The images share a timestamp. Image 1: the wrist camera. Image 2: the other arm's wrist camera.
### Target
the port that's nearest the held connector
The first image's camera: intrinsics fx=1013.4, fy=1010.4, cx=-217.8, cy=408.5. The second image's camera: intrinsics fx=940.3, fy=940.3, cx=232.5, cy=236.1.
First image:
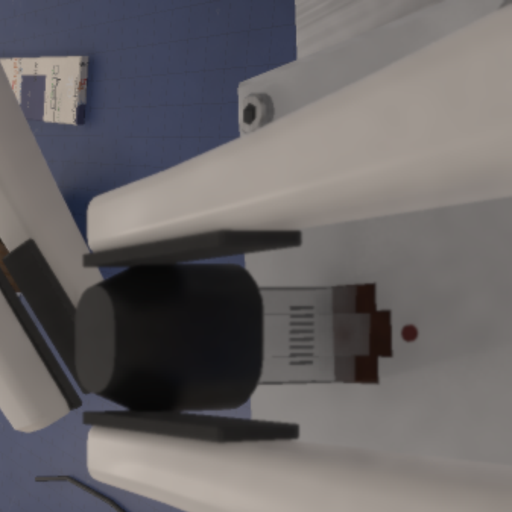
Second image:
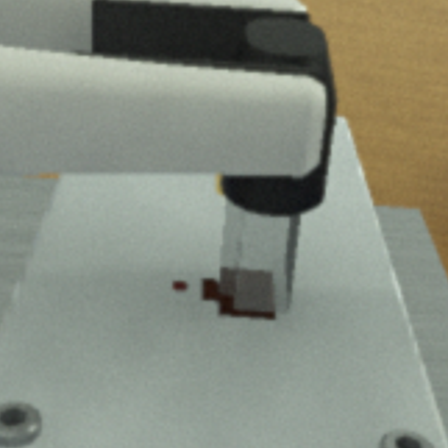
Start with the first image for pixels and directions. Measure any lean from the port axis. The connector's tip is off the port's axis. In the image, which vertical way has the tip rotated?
Down
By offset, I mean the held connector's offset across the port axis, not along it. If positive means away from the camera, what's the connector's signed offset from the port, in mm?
+1.8 mm
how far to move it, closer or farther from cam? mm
closer, 1.8 mm
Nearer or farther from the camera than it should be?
farther
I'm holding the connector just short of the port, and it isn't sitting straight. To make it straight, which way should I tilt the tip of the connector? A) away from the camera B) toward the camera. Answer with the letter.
B
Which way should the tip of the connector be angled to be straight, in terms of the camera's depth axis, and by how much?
Toward the camera, 2°
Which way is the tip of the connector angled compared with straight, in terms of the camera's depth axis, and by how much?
Away from the camera, 2°
